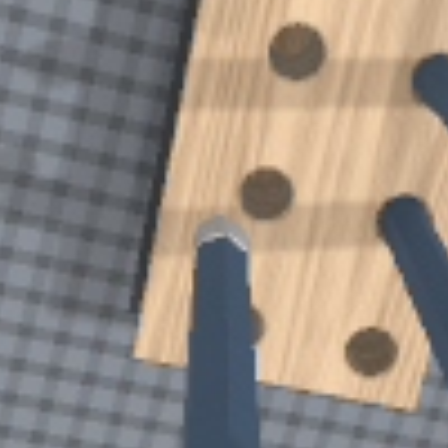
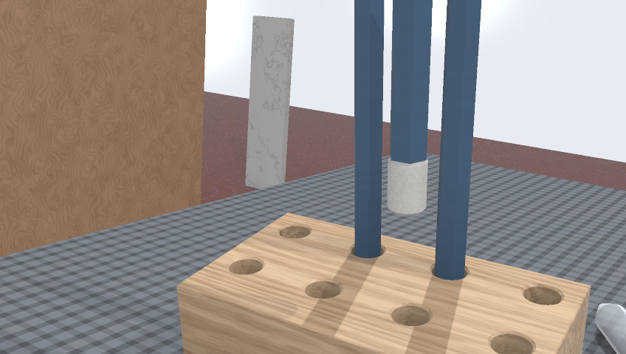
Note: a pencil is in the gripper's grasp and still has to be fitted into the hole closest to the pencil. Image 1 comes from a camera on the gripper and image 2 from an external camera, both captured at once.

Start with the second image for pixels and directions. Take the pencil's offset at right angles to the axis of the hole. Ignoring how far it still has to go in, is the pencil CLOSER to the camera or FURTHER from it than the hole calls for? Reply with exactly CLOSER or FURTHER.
CLOSER

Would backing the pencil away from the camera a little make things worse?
No

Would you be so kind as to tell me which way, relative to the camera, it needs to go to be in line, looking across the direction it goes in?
Away from the camera

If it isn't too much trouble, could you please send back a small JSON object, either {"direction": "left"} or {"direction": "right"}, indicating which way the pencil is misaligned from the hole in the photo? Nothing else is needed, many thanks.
{"direction": "left"}

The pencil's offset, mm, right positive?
-2 mm
